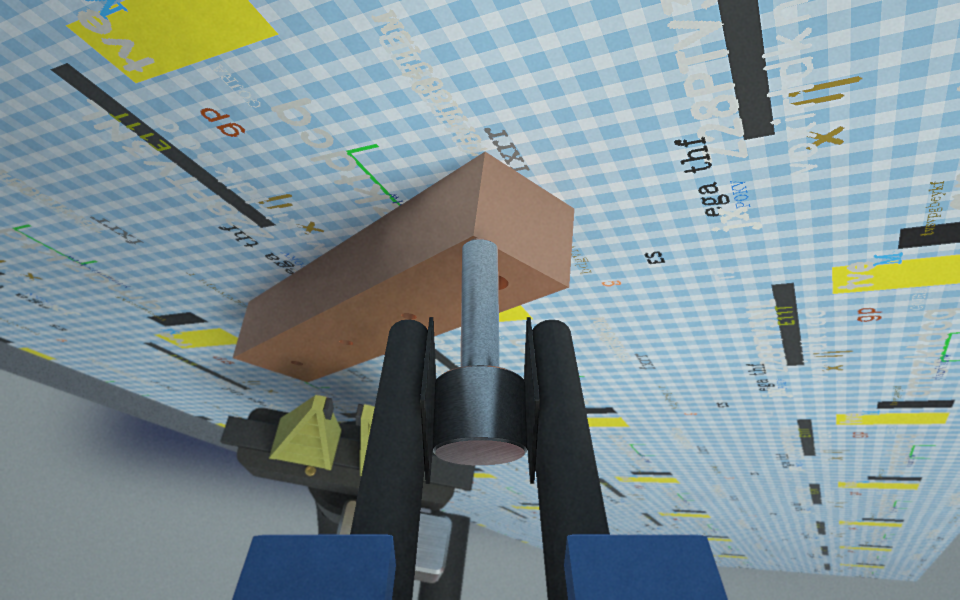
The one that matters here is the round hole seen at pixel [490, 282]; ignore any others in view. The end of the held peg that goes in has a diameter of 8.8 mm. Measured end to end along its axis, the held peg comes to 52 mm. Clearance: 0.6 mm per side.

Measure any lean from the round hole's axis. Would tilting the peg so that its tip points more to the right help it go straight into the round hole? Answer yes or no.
yes
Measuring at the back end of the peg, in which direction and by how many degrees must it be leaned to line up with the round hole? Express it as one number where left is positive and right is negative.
+6°
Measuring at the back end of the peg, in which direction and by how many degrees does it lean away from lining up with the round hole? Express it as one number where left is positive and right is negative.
-6°
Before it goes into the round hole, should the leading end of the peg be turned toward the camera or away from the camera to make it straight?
toward
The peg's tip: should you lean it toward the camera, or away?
toward
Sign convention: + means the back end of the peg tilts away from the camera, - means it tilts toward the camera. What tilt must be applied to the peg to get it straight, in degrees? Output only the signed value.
+4
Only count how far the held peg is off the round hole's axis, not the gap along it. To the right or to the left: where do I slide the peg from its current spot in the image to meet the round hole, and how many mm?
To the right, 4.1 mm
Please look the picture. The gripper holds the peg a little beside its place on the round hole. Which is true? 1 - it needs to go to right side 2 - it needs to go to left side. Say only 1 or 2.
1
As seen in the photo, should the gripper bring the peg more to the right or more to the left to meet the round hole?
It should bring it more to the right.
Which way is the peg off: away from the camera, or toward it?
toward
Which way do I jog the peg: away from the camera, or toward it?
away
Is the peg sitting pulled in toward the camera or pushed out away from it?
Pulled in toward the camera, 24.4 mm.
